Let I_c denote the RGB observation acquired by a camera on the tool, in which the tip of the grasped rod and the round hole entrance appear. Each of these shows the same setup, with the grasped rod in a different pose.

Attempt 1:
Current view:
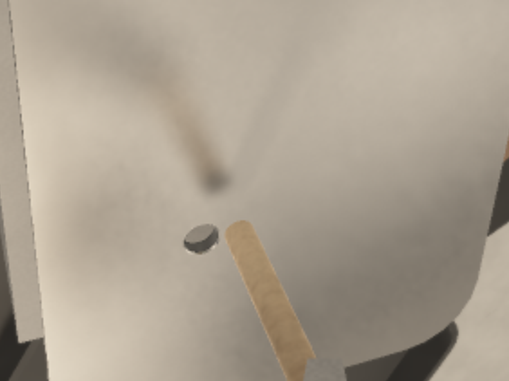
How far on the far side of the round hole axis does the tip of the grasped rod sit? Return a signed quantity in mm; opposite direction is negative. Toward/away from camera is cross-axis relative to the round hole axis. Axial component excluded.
-4.1
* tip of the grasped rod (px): (239, 232)
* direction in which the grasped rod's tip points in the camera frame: [-0.37, -0.48, 0.79]
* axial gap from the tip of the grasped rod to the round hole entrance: 6.2 mm

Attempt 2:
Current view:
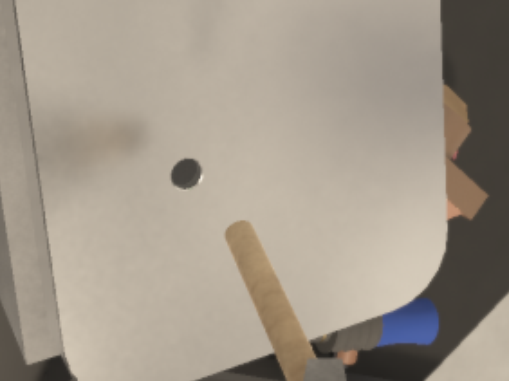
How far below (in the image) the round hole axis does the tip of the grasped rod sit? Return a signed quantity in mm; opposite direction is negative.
0.2
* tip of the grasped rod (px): (239, 232)
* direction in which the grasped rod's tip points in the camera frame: [-0.37, -0.48, 0.79]
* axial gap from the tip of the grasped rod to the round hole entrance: 27.3 mm

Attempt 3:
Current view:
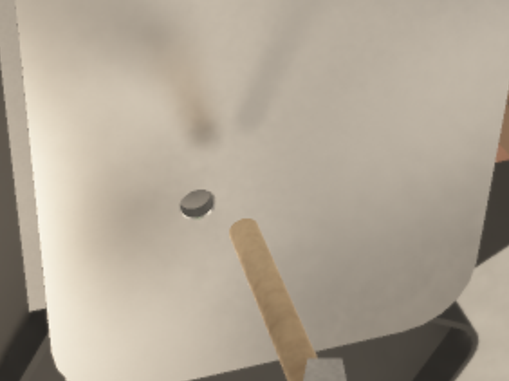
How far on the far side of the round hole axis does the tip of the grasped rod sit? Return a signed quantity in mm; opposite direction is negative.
-3.1
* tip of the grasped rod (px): (243, 230)
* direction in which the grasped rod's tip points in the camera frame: [-0.35, -0.49, 0.79]
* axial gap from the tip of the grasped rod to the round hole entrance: 13.0 mm

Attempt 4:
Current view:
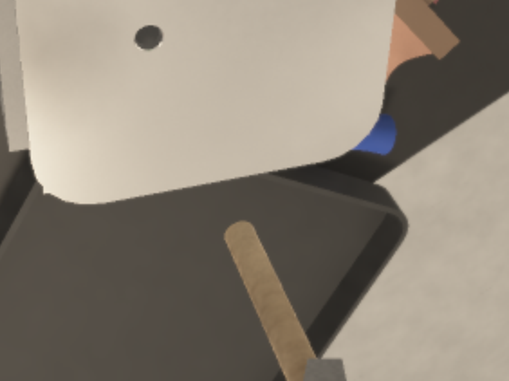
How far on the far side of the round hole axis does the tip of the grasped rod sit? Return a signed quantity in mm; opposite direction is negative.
0.3
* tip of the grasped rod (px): (239, 233)
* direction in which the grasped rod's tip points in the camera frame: [-0.37, -0.48, 0.79]
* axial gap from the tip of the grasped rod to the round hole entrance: 60.2 mm

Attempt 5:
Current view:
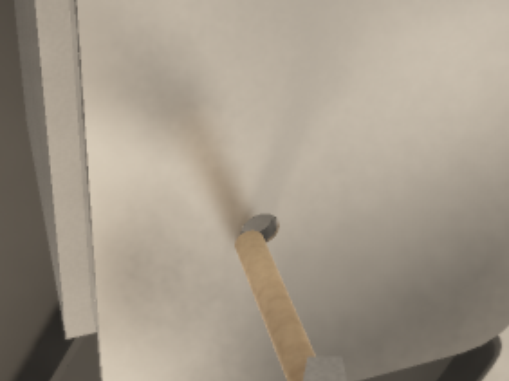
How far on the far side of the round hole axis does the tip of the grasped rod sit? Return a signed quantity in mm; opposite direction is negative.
1.1
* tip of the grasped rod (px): (249, 242)
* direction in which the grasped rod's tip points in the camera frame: [-0.33, -0.43, 0.84]
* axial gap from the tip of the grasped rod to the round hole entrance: 0.3 mm
